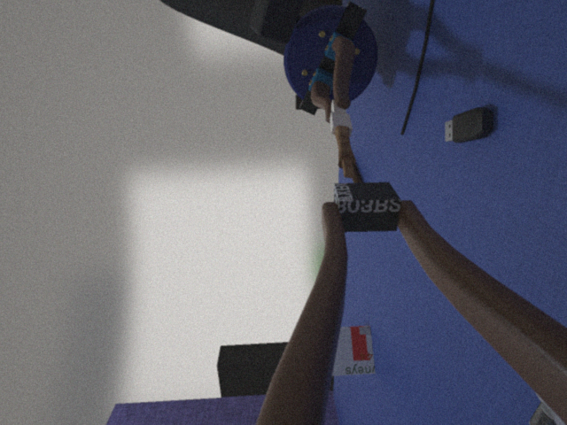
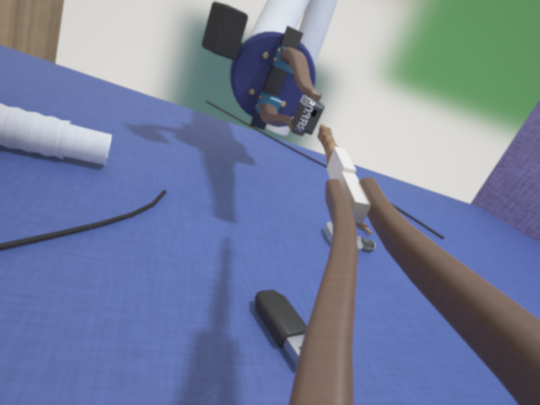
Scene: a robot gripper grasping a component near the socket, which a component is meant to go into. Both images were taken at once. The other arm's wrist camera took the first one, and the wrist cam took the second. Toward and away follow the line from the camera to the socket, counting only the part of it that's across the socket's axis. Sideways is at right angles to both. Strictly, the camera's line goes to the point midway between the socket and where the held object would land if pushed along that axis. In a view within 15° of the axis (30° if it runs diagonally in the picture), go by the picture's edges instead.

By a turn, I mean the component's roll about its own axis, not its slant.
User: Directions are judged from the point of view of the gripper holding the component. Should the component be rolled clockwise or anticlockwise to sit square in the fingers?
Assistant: anticlockwise

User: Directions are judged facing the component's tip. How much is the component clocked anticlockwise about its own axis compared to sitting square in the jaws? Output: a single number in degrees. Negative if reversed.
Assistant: 17

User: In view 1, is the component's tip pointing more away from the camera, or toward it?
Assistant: toward
